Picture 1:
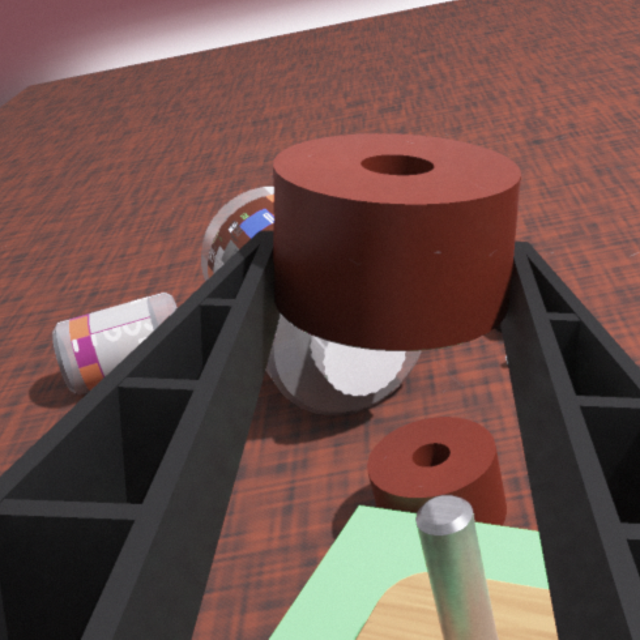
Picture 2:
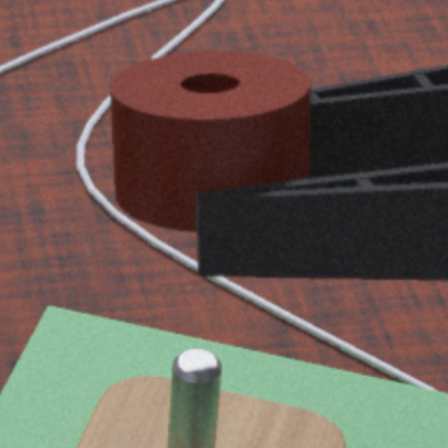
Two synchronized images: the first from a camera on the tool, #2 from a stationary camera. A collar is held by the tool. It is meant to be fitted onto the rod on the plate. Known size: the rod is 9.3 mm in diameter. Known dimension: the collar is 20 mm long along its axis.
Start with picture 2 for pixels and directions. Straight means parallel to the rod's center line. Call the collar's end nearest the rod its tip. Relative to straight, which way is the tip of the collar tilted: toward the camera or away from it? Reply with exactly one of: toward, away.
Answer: toward
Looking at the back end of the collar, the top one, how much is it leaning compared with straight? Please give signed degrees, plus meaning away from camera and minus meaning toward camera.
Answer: +13°
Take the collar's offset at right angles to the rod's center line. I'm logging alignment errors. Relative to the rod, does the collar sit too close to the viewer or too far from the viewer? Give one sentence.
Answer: It sits too close to the viewer.
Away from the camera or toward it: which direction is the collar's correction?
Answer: Away from the camera.
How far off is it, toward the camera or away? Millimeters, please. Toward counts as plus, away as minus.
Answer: +1 mm
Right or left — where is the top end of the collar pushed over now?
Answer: It is pushed over to the left.
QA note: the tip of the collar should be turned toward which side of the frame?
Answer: Left
